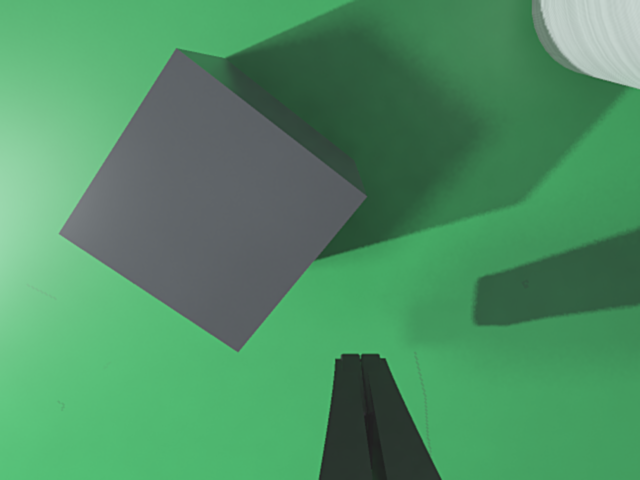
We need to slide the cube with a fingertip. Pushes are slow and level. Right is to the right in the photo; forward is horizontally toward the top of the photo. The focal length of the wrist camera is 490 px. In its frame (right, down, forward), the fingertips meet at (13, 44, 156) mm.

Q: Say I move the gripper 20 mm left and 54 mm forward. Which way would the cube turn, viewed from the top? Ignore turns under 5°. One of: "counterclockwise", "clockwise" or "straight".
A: counterclockwise
